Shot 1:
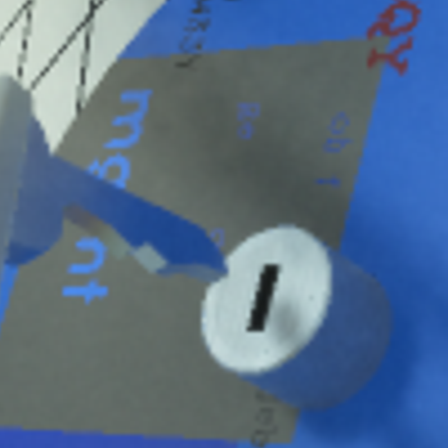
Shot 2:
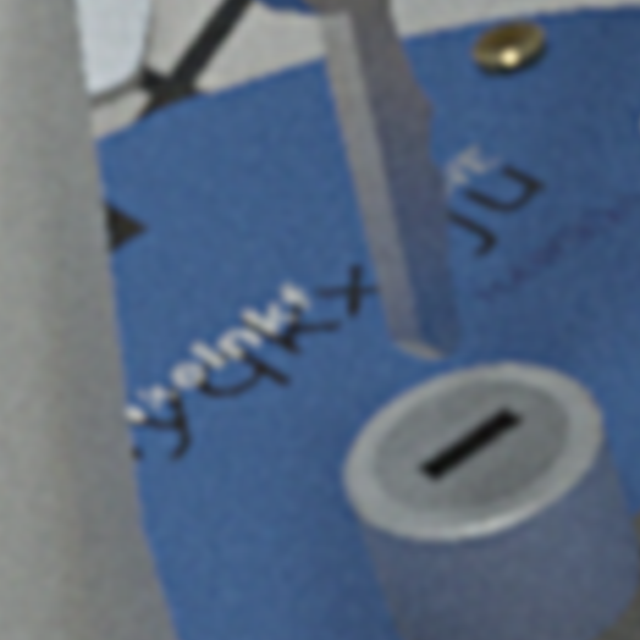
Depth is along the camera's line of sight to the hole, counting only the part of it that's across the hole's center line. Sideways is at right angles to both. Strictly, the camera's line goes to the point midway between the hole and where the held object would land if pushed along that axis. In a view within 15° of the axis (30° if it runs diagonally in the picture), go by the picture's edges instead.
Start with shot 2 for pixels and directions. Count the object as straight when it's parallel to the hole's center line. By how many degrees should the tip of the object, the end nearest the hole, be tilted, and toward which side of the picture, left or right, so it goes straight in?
4.5° to the right

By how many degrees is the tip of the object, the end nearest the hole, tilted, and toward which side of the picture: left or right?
4.5° to the left

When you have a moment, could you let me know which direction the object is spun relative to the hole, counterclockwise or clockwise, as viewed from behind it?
Counterclockwise

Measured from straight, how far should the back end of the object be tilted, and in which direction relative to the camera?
2.8°, toward the camera

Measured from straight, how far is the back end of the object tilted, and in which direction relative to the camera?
2.8°, away from the camera

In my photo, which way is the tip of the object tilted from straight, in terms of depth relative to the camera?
Toward the camera
